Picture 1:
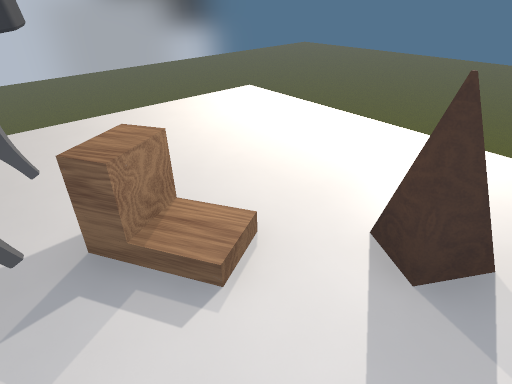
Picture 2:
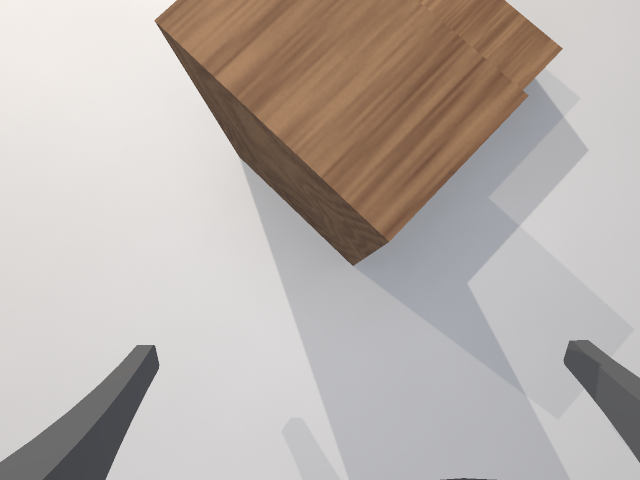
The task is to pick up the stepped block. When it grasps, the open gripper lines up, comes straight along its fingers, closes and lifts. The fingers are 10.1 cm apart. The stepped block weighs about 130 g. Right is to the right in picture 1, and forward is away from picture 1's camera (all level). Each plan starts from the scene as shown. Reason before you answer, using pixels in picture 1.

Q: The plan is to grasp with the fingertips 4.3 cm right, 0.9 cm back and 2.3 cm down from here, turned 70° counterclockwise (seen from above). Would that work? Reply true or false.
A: Open fingertips: (18, 253) and (184, 242)
Their height above the table: 1.7 cm
Way in: a finger hits the stepped block at (184, 245).
Answer: false

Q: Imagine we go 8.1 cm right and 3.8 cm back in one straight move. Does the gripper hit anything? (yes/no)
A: Path of the gripper's tip: (29, 210) to (145, 246)
Height above the table: 4.0 cm to 4.0 cm
After 5.2 cm, a finger hits the stepped block at (91, 185).
Answer: yes
